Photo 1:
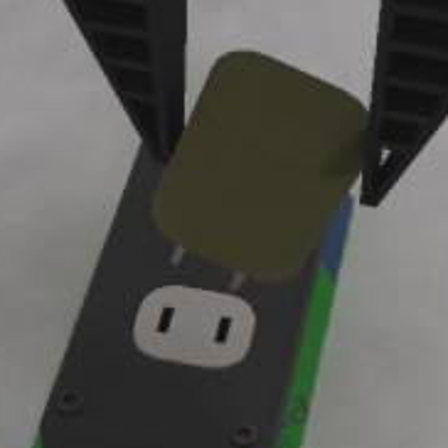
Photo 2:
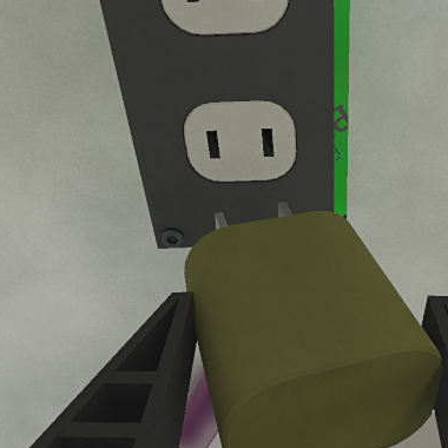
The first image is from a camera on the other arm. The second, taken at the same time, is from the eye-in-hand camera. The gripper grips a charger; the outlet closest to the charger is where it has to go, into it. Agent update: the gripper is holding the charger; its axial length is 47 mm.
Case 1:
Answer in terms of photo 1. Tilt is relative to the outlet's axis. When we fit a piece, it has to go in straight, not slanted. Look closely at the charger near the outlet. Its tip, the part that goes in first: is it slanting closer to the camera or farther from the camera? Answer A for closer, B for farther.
B

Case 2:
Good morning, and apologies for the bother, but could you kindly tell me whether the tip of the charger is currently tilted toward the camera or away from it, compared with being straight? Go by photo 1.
Away

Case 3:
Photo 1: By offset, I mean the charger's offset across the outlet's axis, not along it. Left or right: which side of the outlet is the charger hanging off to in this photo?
right

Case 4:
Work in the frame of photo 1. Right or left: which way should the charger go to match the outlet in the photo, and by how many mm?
Left, 3 mm

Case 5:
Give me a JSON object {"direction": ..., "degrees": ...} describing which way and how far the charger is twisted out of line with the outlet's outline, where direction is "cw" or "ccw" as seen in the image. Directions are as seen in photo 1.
{"direction": "cw", "degrees": 3}

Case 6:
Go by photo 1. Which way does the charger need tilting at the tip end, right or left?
Right

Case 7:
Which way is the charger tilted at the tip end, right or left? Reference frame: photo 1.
Left

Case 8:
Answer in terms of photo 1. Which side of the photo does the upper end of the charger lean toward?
The right.

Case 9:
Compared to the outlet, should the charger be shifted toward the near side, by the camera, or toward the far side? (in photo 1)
Toward the far side, 5 mm.

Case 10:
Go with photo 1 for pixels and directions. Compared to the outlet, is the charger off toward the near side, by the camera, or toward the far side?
Toward the near side, 5 mm.

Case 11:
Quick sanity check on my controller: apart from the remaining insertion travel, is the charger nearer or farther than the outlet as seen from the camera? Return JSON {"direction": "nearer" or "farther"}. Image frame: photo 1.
{"direction": "nearer"}
